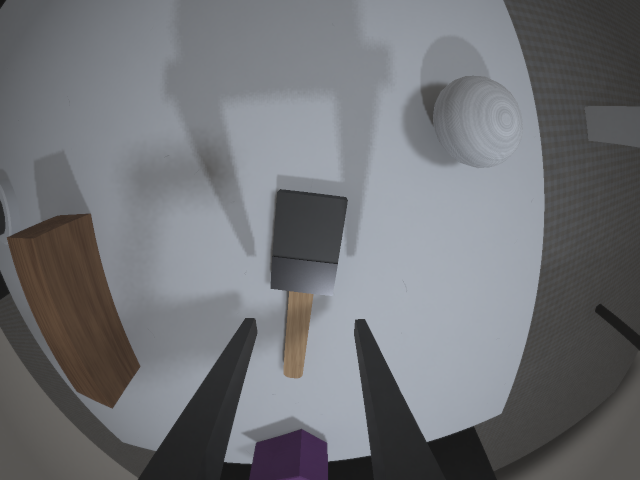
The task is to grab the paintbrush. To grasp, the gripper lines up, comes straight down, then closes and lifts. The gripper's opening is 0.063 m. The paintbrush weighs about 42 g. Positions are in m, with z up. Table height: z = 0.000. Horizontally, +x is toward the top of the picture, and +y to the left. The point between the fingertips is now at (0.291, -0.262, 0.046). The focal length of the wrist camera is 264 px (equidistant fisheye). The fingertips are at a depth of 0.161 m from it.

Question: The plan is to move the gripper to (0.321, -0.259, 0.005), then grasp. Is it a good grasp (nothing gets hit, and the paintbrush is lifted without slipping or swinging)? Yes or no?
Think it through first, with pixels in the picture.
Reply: Open fingertips: (259, 257) and (346, 257)
Their height above the table: 0.005 m
Way in: clear.
The fingers overlap it by 0.008 m from their tips.
Width at the pads: 0.047 m
Once gripped, the pads press on it about 5° from head-on.
Weight: about 42 g
Center of mass: (302, 284), 0.022 m horizontally from the middle of where it's gripped
The pads can hold that.
Answer: Yes

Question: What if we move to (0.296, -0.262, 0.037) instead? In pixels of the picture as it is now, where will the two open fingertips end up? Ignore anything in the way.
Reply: (258, 312) and (353, 312)
